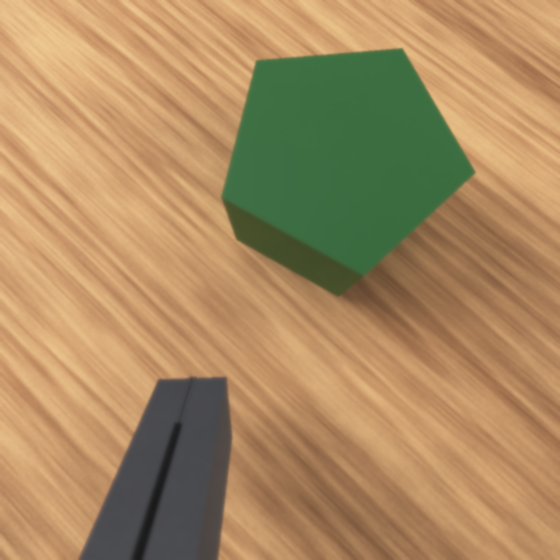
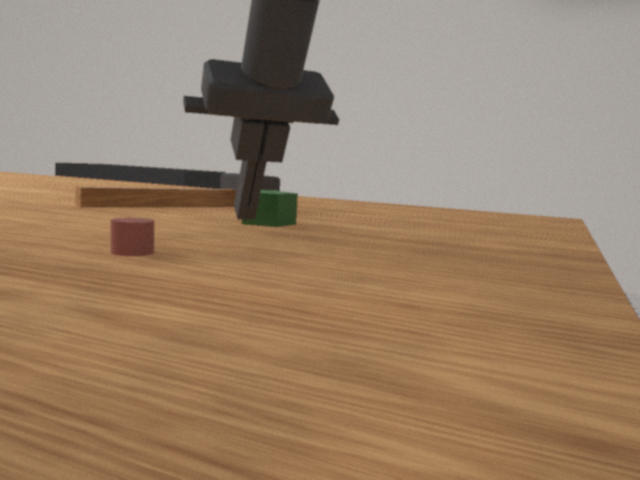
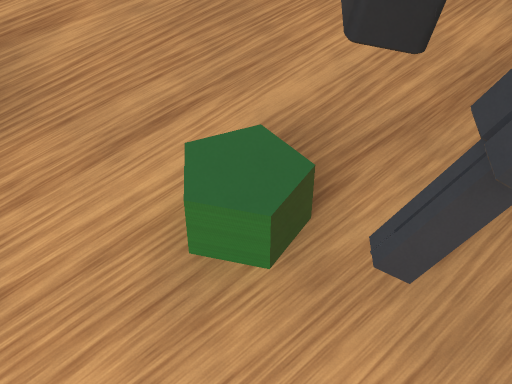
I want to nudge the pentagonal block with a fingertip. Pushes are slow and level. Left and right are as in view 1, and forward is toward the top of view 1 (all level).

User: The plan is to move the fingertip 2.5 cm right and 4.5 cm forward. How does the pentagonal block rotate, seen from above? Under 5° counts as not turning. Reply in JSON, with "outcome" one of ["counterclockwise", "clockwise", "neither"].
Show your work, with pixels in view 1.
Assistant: The push goes from (197, 407) to (300, 227).
In view 1, it goes mostly up.
The center of mass is at (333, 178).
The push's line passes through the center of mass.
Pushing up, through the center of mass, slides it with almost no turn.
Answer: {"outcome": "neither"}
